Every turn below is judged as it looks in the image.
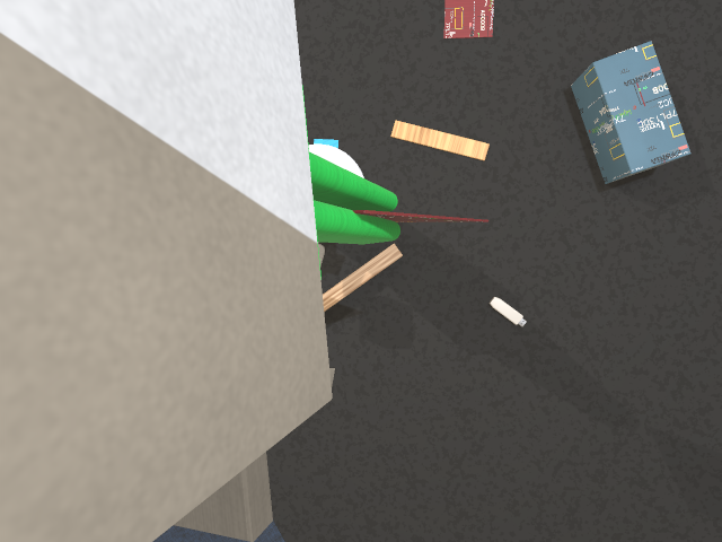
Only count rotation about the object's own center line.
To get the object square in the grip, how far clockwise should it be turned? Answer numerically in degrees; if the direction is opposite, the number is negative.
-8
